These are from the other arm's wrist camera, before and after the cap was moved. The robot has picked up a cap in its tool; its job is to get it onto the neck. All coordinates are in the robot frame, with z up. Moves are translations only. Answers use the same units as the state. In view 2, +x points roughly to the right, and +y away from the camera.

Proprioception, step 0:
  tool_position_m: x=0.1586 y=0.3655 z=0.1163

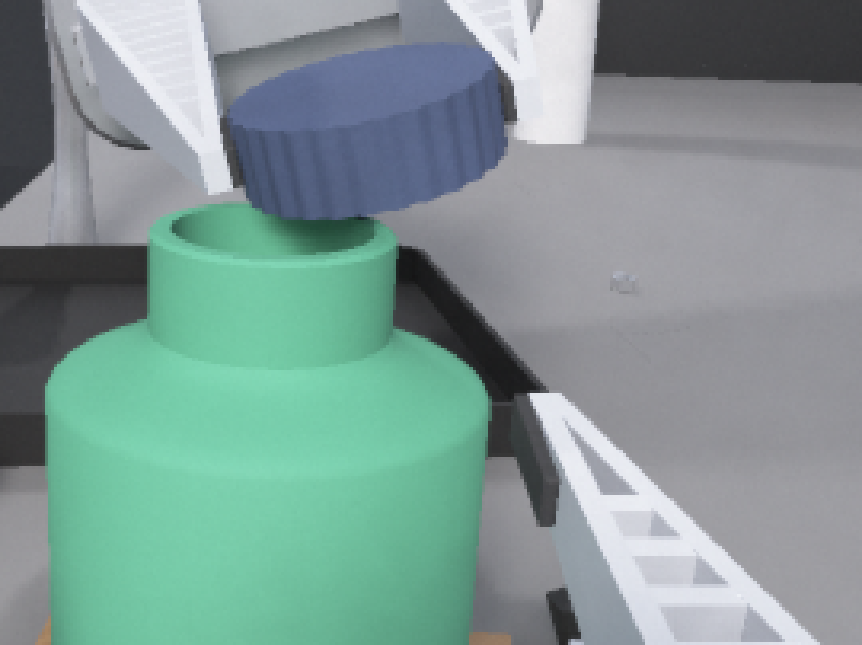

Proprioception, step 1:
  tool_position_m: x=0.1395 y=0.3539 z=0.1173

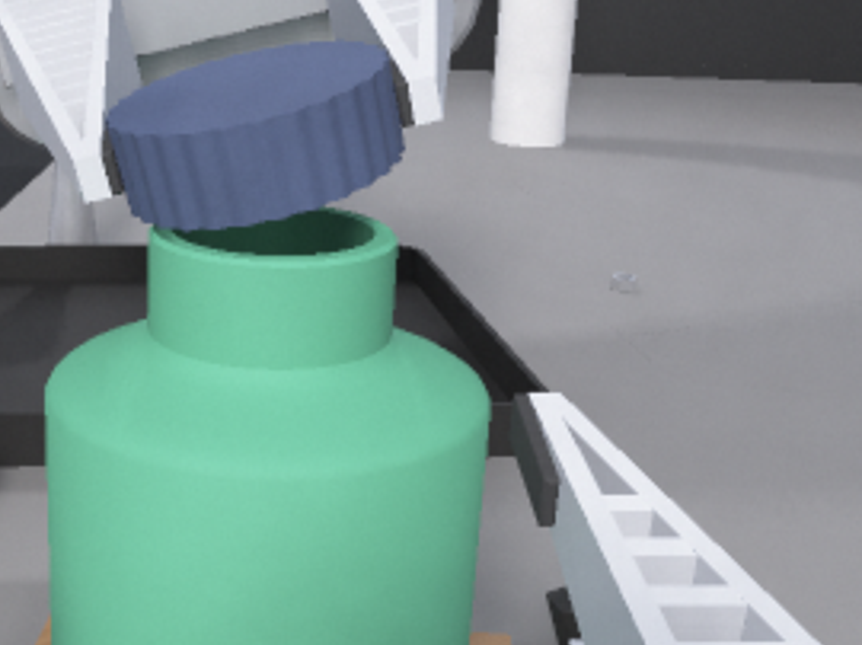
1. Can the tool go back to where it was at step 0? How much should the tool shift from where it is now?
x=0.0191 y=0.0116 z=-0.0010
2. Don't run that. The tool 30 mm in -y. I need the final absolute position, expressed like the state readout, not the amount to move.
x=0.1395 y=0.3239 z=0.1173
